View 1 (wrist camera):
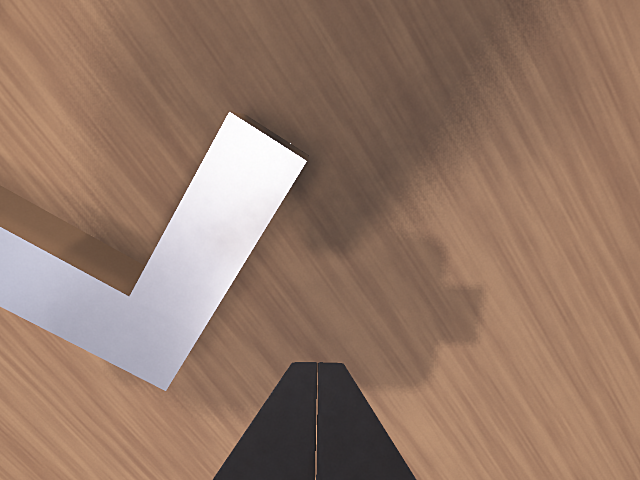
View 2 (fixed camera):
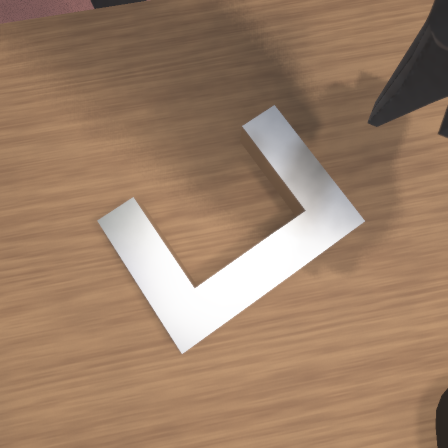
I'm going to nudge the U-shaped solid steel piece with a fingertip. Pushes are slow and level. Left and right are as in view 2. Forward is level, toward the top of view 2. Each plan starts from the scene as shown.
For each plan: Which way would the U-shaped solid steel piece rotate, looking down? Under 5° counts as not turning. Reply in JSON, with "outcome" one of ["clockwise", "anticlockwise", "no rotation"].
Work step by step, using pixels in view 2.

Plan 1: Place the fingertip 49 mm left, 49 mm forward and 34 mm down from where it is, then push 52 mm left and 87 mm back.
Center of mass: [240, 236]
Path: [275, 77] to [200, 195]
Looking along the push, its line passes 37 mm right of the center of mass.
The fingertip meets that side 66° from head-on, so it slides along it, and the force ends up near the center of mass.
Answer: {"outcome": "no rotation"}

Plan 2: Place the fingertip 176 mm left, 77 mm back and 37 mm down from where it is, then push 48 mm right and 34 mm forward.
Center of mass: [240, 236]
Path: [84, 254] to [160, 204]
Looking along the push, its line passes 48 mm left of the center of mass.
Pushing on the left turns it clockwise.
Answer: {"outcome": "clockwise"}

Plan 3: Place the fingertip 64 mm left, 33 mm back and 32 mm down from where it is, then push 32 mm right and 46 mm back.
Center of mass: [240, 236]
Path: [255, 187] to [307, 257]
Looking along the push, its line passes 27 mm left of the center of mass.
Pushing on the left turns it clockwise.
Answer: {"outcome": "clockwise"}

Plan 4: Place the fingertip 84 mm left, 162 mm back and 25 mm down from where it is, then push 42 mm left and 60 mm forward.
Center of mass: [240, 236]
Path: [225, 405] to [155, 295]
Looking along the push, its line passes 63 mm left of the center of mass.
Pushing on the left turns it clockwise.
Answer: {"outcome": "clockwise"}

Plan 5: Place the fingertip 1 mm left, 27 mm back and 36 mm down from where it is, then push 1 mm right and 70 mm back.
Center of mass: [240, 236]
Path: [347, 181] to [356, 287]
Looking along the push, its line passes 74 mm left of the center of mass.
Pushing on the left turns it clockwise.
Answer: {"outcome": "clockwise"}

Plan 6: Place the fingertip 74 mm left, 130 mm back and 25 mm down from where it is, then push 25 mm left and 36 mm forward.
Center of mass: [240, 236]
Path: [243, 346] to [201, 282]
Looking along the push, its line passes 36 mm left of the center of mass.
Pushing on the left turns it clockwise.
Answer: {"outcome": "clockwise"}

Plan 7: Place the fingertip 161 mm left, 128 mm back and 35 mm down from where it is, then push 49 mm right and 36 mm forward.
Center of mass: [240, 236]
Path: [100, 338] to [182, 278]
The line of the push goes through the center of mass.
That leaves almost no lever to turn it.
Answer: {"outcome": "no rotation"}

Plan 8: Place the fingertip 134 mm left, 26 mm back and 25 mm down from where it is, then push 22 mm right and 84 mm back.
Center of mass: [240, 236]
Path: [146, 173] to [178, 310]
Looking along the push, its line passes 47 mm right of the center of mass.
Pushing on the right turns it counterclockwise.
Answer: {"outcome": "anticlockwise"}
